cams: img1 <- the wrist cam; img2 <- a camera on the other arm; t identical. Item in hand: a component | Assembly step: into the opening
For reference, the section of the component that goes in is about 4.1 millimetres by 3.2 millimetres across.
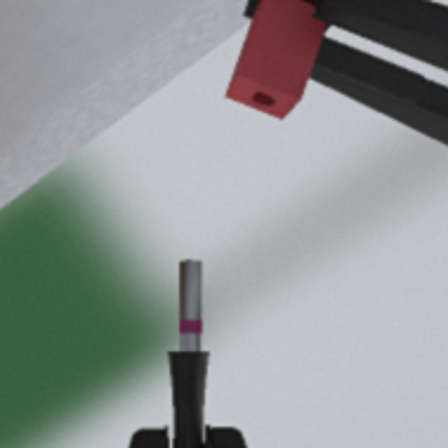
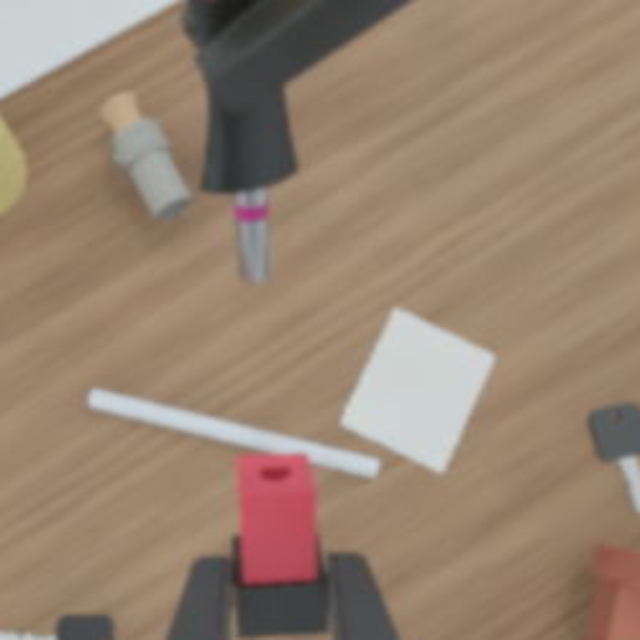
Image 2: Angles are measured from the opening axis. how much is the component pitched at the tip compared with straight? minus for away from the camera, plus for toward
-19°
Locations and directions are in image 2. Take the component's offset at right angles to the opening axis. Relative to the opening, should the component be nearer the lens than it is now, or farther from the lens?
Nearer
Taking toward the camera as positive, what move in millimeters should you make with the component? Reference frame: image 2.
2 mm
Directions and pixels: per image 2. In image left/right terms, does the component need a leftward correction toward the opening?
No
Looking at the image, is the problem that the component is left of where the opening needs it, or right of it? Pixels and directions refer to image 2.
It's left of it.
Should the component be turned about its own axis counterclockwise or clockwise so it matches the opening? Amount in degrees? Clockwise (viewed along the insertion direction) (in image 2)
Clockwise, 20 deg
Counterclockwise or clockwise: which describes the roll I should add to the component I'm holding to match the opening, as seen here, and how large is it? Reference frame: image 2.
Clockwise, 20°.
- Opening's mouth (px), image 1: [261, 98]
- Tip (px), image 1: [189, 261]
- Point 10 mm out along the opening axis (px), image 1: [241, 156]
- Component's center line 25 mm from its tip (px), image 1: [188, 425]
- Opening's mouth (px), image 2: [274, 472]
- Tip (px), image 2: [253, 274]
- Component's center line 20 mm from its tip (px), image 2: [248, 126]
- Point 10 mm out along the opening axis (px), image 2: [272, 408]
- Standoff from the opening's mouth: 28 mm
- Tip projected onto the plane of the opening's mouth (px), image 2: [261, 465]
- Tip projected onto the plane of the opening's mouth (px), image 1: [246, 97]
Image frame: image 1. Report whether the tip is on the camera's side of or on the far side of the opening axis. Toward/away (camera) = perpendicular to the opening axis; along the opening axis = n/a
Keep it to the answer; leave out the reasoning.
Far side
